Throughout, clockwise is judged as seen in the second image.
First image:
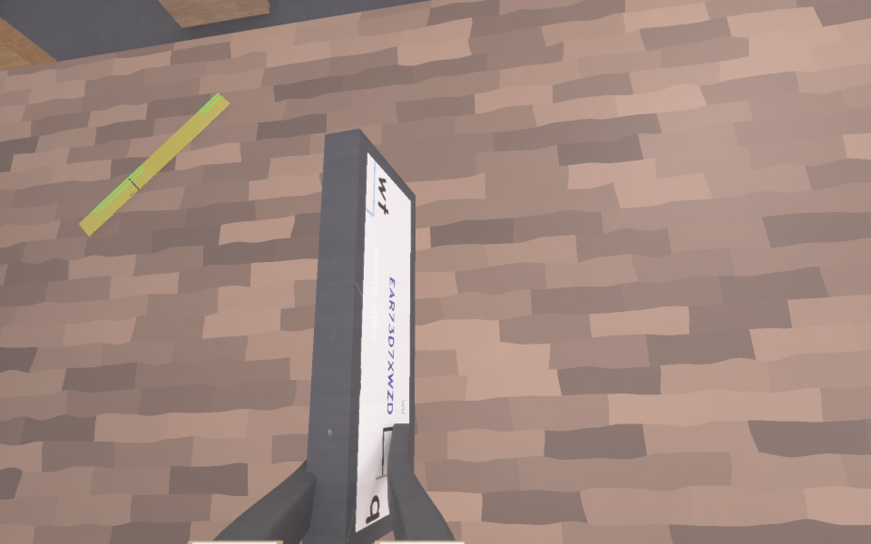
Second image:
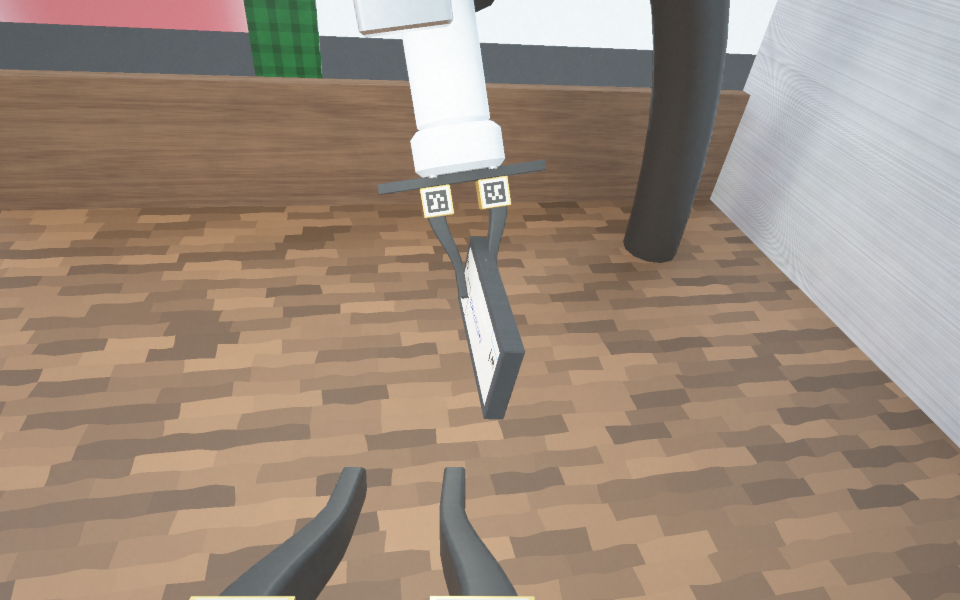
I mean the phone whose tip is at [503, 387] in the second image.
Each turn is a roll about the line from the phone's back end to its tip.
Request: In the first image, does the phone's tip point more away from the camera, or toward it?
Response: Away
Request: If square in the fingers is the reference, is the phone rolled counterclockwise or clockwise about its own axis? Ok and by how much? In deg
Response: Clockwise, 17 degrees
